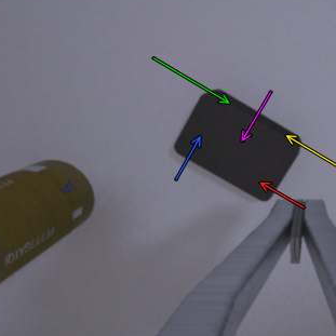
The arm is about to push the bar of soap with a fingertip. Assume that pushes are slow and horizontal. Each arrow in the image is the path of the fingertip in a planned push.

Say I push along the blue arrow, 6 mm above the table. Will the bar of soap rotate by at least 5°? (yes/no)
yes
